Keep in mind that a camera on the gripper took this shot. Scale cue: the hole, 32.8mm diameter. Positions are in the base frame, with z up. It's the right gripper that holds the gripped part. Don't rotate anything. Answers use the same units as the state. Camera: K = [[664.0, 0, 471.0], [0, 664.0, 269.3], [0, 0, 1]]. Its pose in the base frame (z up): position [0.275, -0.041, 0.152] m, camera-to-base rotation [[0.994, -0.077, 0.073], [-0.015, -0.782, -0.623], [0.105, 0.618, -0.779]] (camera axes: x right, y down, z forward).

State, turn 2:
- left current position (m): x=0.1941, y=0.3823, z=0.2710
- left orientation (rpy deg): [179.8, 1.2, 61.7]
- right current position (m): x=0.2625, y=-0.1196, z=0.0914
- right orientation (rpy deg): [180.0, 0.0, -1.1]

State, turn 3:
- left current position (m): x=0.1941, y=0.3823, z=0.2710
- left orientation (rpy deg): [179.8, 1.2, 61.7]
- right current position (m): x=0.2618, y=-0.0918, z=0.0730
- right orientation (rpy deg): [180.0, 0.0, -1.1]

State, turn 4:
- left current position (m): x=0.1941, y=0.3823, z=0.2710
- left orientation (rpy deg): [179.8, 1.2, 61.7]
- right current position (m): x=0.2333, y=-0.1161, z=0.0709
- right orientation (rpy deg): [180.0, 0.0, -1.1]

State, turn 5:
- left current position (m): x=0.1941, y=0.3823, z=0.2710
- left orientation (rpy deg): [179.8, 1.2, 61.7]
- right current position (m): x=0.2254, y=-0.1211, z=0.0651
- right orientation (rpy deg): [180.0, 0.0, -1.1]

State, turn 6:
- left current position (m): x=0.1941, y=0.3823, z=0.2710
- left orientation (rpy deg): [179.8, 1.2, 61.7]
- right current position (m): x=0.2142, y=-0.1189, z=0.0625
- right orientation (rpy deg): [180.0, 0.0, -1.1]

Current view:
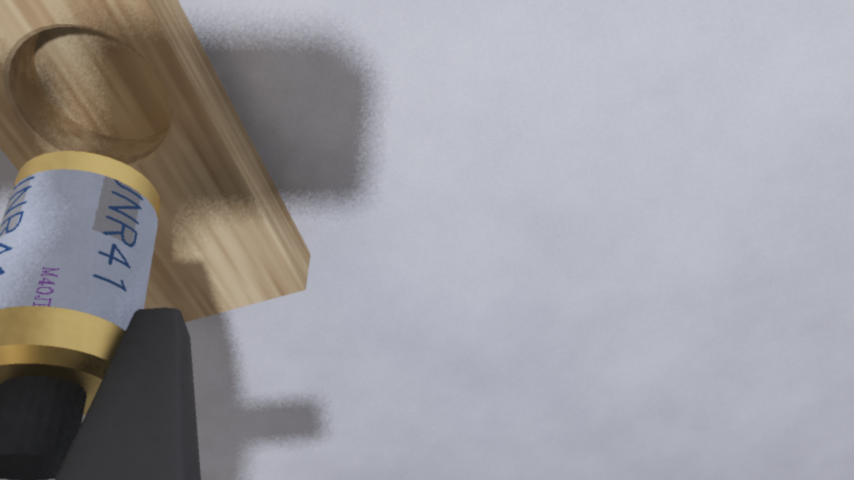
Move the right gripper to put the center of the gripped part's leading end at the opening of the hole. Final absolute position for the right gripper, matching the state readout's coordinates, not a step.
x=0.2056, y=-0.1142, z=0.0325

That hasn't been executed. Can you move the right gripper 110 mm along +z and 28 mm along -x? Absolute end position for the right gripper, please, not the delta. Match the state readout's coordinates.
x=0.1862, y=-0.1189, z=0.1725

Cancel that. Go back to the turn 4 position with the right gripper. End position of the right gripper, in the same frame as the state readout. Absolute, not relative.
x=0.2333, y=-0.1161, z=0.0709
